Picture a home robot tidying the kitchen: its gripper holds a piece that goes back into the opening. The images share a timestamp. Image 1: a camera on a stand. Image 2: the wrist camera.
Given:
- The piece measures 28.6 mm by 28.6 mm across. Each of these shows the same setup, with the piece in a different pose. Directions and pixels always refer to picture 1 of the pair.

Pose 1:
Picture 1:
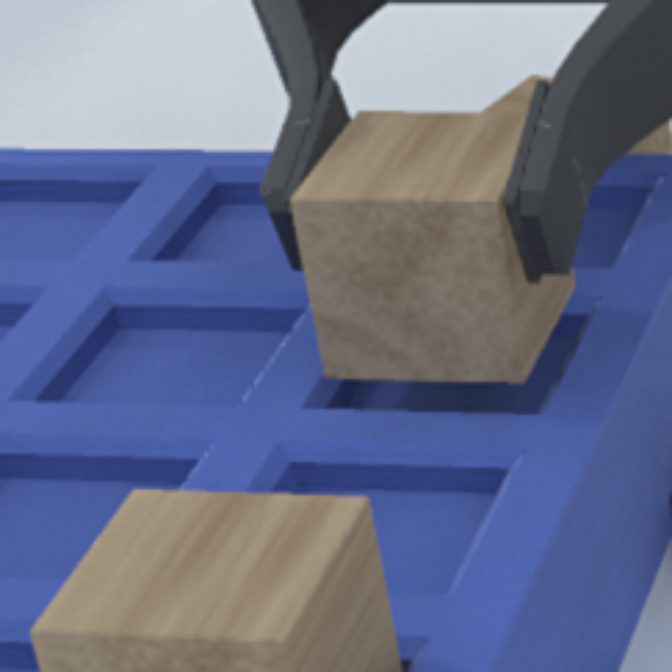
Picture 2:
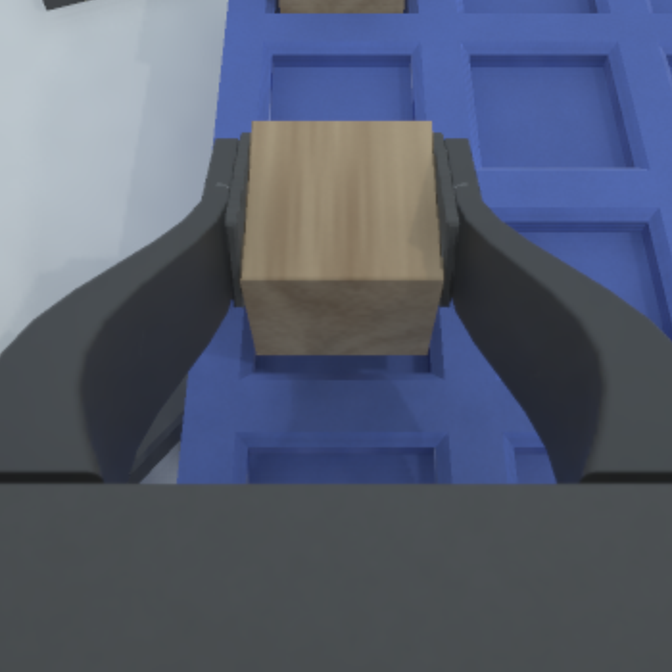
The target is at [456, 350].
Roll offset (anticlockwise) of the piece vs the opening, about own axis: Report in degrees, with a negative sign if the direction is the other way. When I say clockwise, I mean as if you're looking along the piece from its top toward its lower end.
0
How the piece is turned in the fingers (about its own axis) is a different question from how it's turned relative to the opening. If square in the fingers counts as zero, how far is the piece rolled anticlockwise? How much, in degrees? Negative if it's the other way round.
0
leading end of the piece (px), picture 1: [453, 332]
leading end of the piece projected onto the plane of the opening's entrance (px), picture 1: [456, 350]

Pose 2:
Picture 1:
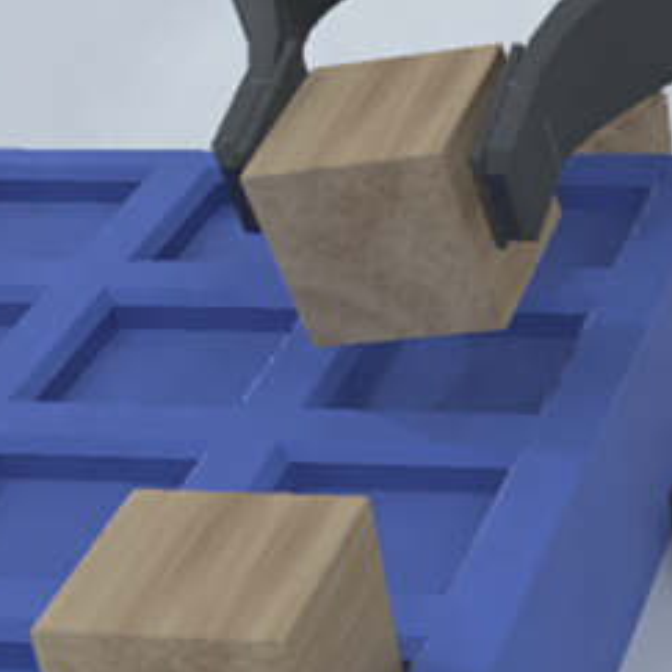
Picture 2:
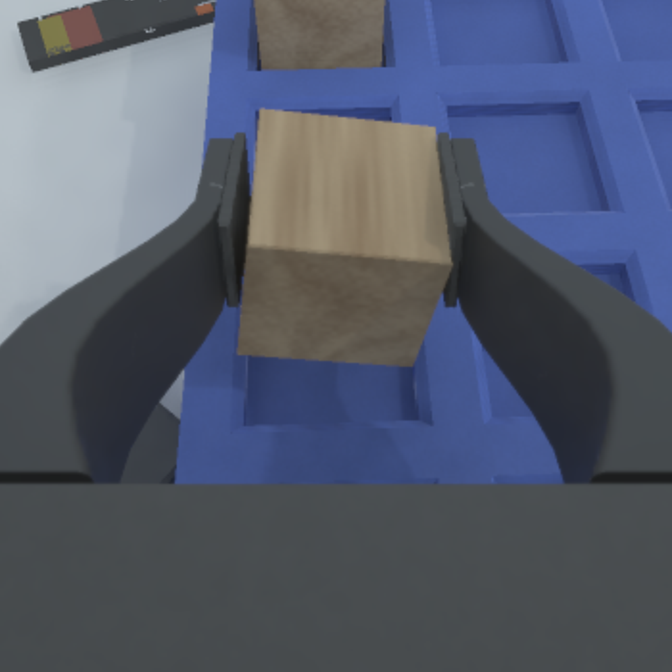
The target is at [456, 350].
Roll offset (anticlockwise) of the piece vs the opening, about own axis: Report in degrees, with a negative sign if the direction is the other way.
-2
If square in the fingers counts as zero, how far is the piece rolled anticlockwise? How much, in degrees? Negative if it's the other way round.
0
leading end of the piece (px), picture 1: [440, 280]
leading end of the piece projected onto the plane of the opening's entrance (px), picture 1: [453, 359]

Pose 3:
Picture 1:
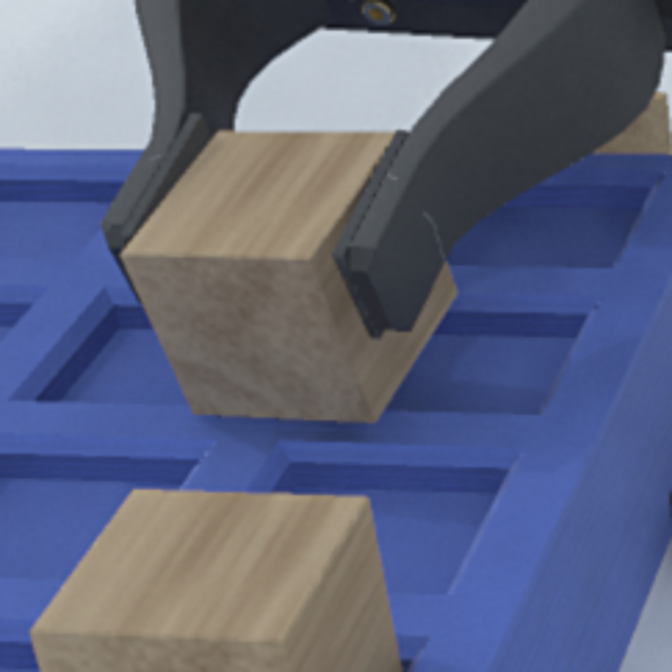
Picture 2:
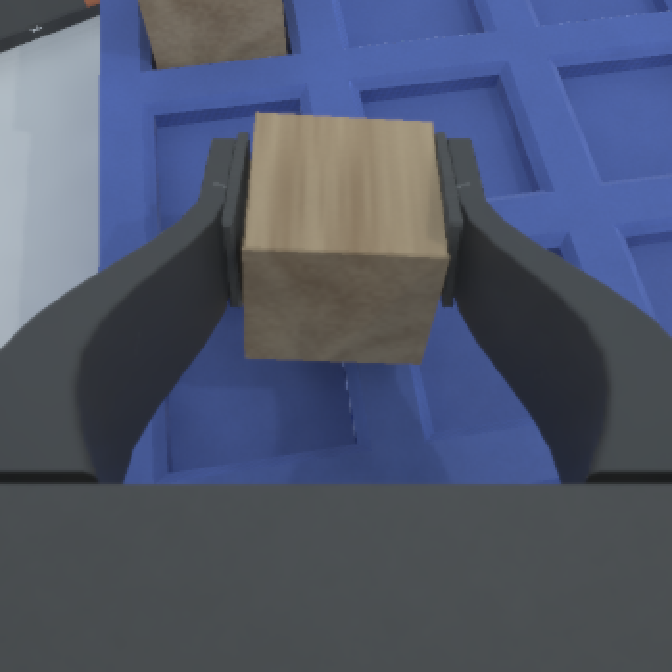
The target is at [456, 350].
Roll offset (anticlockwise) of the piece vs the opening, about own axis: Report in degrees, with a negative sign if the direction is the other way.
-9
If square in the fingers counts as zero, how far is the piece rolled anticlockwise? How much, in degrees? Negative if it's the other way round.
0
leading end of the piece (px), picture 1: [328, 354]
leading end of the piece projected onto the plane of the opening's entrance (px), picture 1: [333, 380]
